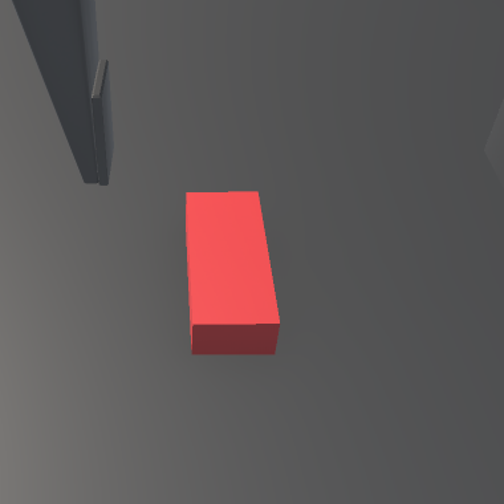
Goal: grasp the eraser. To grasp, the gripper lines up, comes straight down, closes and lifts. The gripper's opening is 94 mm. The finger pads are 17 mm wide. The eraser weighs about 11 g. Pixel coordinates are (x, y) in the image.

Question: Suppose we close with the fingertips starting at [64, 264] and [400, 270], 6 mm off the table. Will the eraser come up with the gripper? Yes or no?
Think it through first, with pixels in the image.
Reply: Way in: clear.
The fingers overlap it by 6 mm from their tips.
Width at the pads: 21 mm
Once gripped, the pads press on it head-on.
Weight: about 11 g
Center of mass: [227, 267], 0 mm horizontally from the middle of where it's gripped
The pads can hold that.
Answer: Yes
